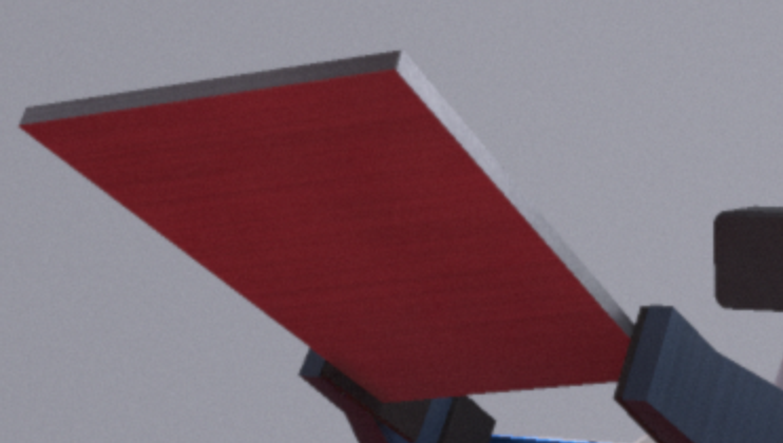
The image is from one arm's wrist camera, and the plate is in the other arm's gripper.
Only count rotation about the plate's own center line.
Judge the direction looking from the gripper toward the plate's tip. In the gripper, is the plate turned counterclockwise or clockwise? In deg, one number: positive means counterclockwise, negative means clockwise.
-9
